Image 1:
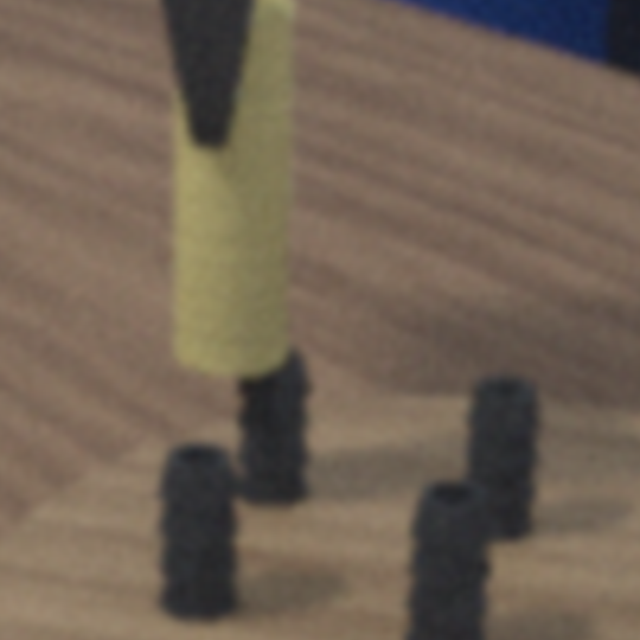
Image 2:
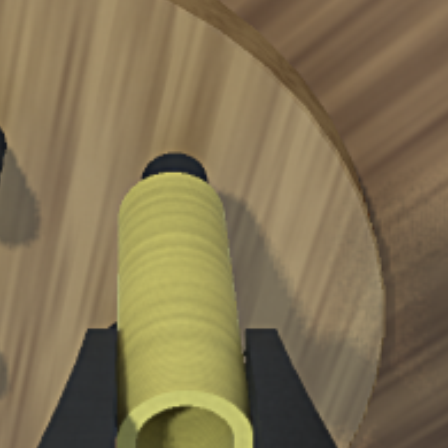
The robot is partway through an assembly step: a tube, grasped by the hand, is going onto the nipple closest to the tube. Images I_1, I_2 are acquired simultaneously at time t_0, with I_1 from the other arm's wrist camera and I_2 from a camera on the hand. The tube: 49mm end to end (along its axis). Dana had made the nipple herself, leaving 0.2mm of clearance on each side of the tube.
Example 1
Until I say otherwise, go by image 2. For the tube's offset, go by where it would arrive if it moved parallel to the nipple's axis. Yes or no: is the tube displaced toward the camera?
Yes
